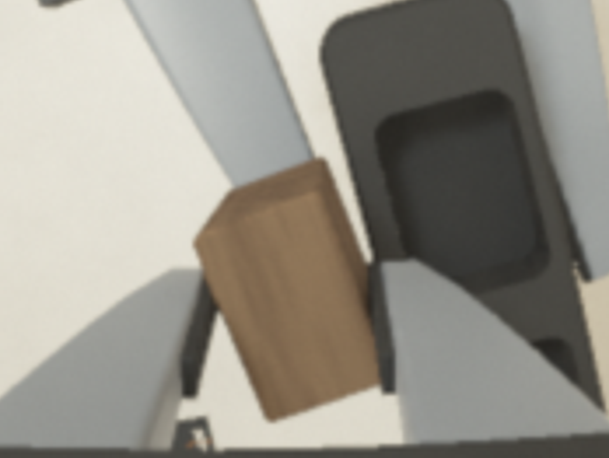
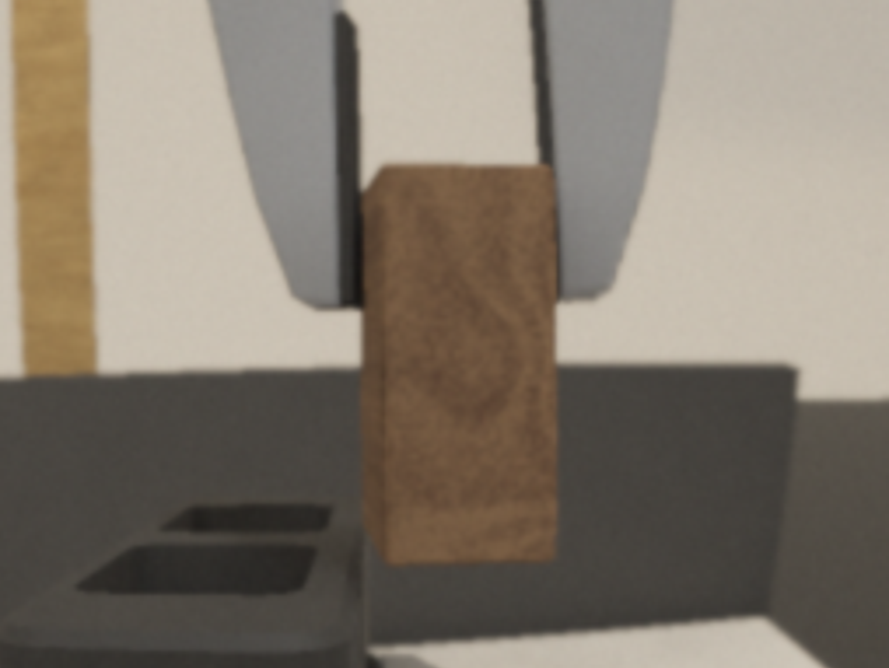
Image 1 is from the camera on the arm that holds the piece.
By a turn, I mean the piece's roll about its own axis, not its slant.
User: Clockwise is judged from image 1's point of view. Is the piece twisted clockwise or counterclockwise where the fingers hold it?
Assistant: counterclockwise

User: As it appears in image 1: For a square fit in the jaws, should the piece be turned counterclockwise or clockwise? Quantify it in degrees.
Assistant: clockwise, 19.3°

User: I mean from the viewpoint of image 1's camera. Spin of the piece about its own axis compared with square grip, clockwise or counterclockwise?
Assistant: counterclockwise
